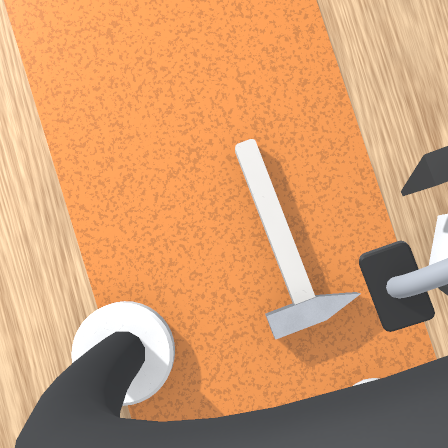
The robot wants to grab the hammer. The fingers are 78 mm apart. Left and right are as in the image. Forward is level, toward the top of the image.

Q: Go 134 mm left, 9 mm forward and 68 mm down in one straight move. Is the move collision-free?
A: No.
